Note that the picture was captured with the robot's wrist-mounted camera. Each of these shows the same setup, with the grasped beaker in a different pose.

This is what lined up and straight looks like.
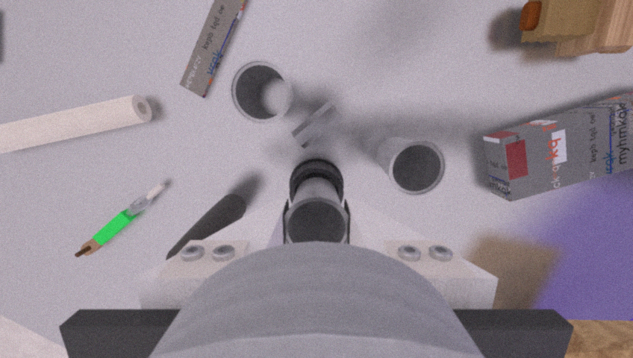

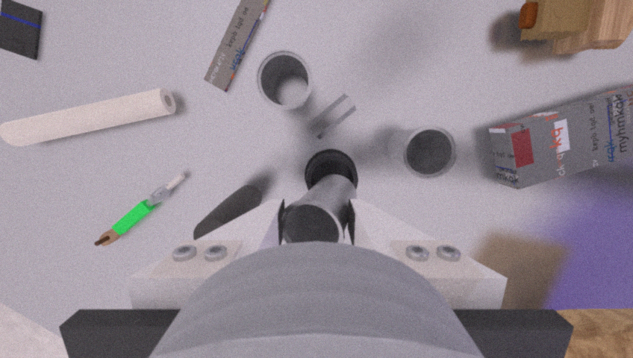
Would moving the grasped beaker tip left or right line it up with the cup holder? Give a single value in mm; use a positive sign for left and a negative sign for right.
1.3
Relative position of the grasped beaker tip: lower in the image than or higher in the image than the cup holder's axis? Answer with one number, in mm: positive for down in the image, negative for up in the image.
4.6
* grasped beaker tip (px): [336, 194]
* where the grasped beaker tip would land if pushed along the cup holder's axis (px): [334, 187]
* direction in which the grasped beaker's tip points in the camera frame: [0.33, -0.34, 0.88]

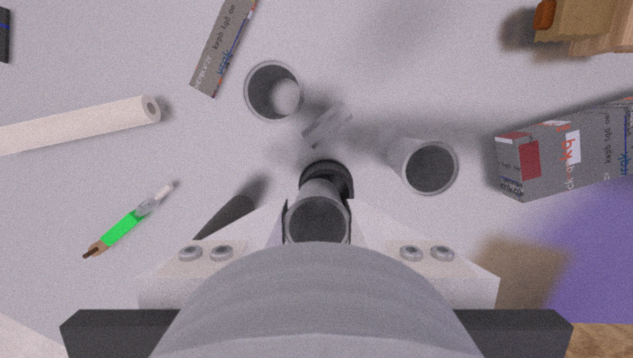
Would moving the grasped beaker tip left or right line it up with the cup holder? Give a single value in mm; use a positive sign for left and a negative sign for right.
-5.2
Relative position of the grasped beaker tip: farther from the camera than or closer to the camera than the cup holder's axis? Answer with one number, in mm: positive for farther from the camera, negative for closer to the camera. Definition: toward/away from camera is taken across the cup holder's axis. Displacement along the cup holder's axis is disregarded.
0.3
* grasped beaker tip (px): [318, 198]
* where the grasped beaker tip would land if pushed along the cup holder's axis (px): [318, 195]
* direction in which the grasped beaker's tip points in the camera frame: [0.02, -0.24, 0.97]

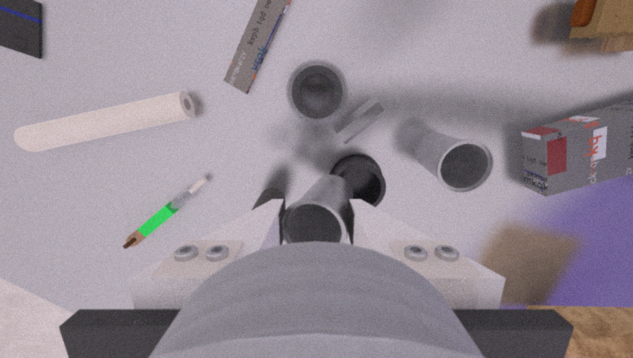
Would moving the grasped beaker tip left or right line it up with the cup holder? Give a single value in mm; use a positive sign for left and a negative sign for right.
-17.1
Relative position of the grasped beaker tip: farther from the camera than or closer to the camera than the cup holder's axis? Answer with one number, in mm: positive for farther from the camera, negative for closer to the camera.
-6.9
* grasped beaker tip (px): [332, 194]
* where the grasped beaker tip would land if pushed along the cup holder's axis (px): [331, 187]
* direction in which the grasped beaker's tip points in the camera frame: [0.26, -0.33, 0.91]

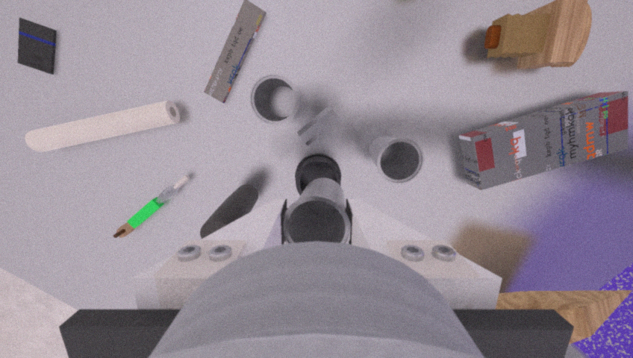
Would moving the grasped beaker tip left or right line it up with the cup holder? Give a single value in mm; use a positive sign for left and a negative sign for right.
3.1
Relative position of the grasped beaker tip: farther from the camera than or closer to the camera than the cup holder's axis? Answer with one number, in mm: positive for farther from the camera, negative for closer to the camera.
-2.0
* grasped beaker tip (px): [323, 197]
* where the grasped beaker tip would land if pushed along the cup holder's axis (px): [322, 180]
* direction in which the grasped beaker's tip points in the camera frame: [0.11, -0.25, 0.96]
